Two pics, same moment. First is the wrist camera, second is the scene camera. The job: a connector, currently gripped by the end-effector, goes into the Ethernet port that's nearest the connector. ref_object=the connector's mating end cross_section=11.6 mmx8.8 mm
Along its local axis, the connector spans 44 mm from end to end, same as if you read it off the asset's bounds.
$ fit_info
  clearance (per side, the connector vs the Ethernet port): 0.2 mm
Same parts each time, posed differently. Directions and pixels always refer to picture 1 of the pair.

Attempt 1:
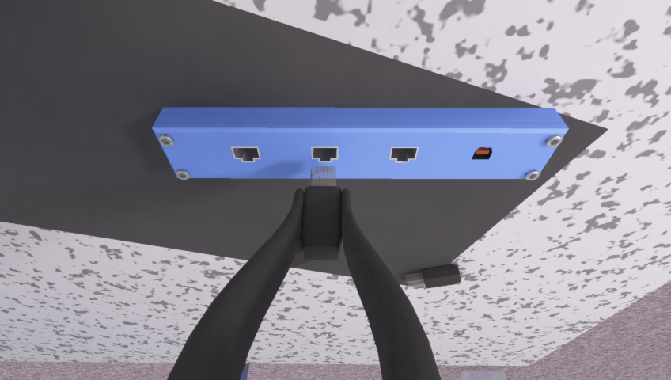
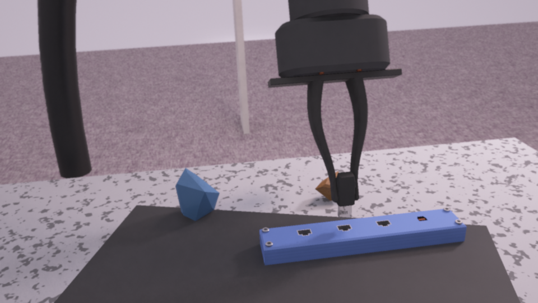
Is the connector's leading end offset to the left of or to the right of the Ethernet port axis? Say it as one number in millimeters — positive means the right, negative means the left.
0.0
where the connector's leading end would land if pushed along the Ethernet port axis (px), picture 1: (324, 153)

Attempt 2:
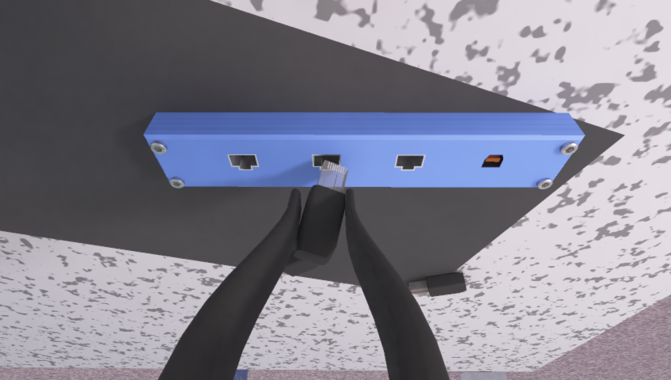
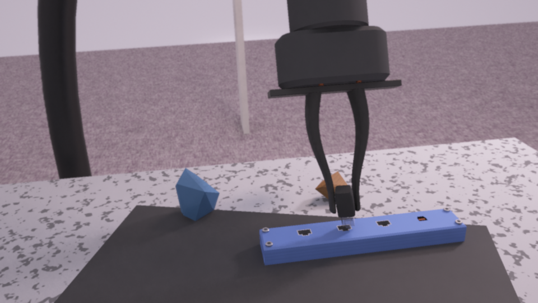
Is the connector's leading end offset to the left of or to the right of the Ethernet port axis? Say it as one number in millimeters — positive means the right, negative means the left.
4.0
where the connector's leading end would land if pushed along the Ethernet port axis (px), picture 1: (335, 161)

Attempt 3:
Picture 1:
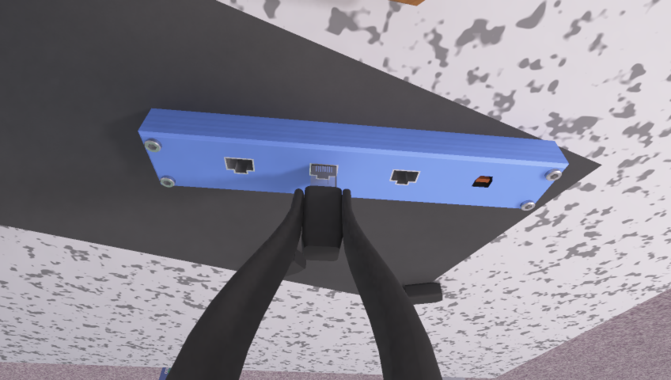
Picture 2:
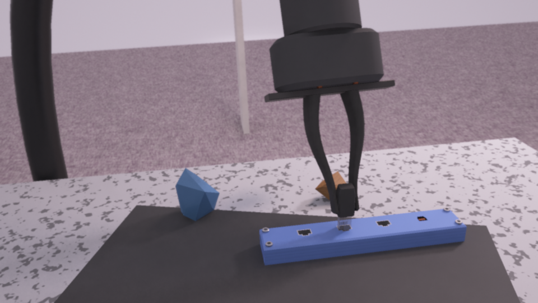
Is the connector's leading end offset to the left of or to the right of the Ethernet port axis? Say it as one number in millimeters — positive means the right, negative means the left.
0.0
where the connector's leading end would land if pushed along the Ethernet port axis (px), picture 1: (323, 170)

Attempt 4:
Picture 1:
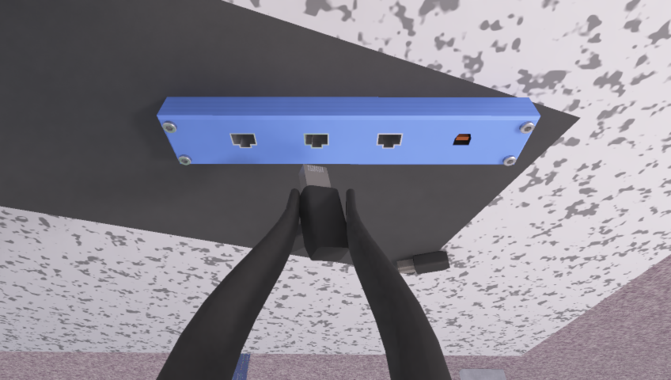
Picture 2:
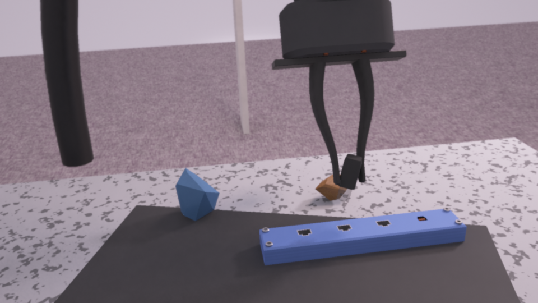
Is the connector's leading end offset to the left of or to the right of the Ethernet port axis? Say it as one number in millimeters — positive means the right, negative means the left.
-1.0
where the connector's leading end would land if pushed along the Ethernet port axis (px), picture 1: (315, 131)

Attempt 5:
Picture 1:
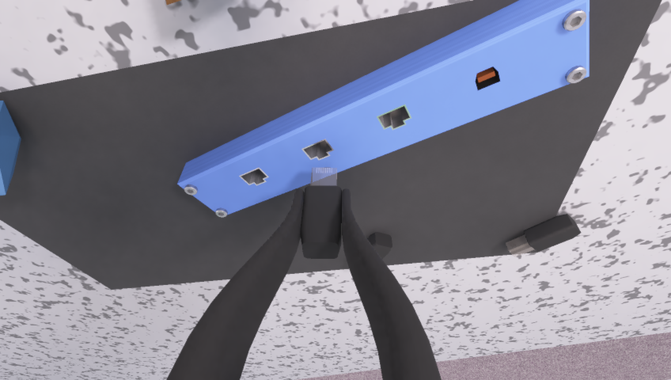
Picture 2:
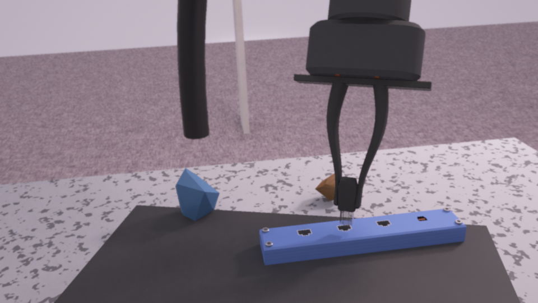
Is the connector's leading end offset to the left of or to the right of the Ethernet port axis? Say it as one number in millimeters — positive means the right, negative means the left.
3.8
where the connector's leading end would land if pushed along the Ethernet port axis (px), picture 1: (325, 158)
